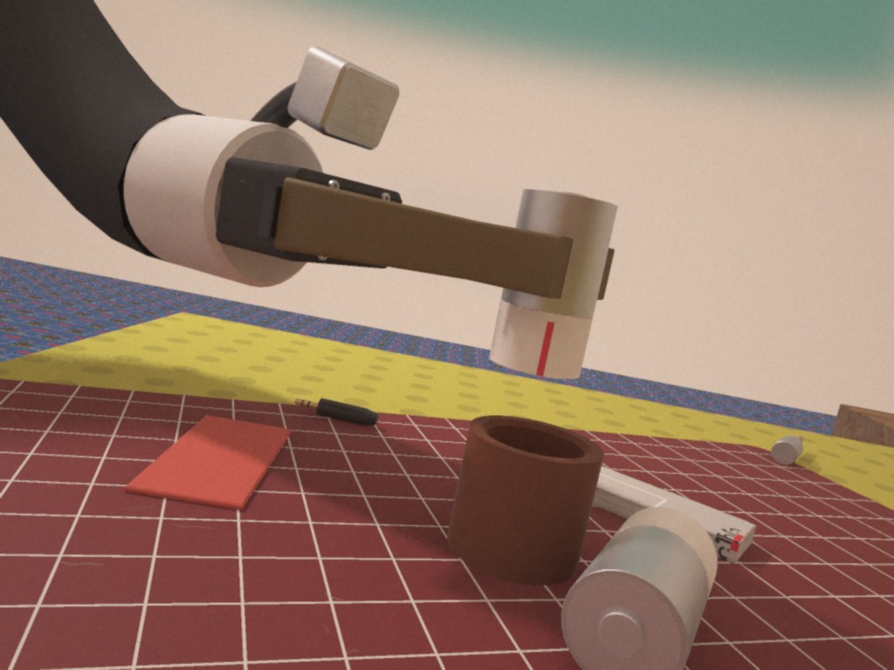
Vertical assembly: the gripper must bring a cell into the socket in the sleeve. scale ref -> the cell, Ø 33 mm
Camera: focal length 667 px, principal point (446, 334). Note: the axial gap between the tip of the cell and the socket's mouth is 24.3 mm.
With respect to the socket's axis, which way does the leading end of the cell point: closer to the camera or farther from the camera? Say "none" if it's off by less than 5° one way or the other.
none
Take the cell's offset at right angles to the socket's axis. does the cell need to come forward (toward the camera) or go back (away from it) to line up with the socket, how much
forward, 3.2 mm
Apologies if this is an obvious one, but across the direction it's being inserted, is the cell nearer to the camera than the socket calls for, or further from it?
further
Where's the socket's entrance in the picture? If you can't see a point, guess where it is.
(536, 437)
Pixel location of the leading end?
(533, 367)
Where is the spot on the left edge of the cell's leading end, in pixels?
(489, 357)
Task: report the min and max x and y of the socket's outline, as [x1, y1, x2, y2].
[487, 420, 585, 456]
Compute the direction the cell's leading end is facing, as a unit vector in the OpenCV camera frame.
[-0.19, 0.97, 0.15]
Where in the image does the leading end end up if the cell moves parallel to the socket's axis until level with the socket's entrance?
(520, 431)
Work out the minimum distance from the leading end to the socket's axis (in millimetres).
6.8 mm
